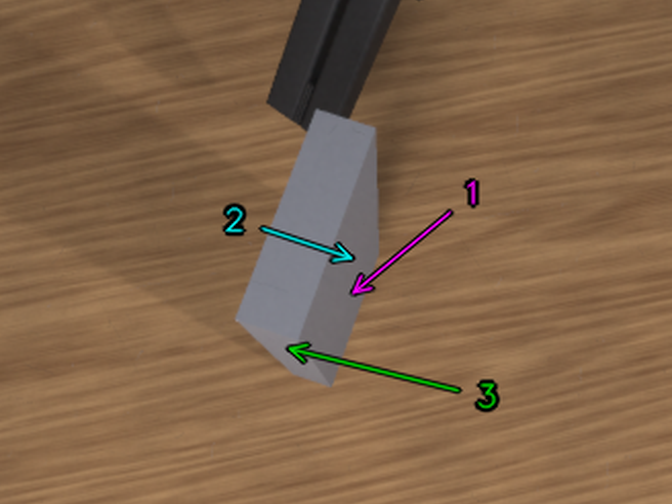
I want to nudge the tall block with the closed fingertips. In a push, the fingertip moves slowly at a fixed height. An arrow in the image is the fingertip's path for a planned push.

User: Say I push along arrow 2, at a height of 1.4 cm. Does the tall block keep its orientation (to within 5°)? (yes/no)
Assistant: no
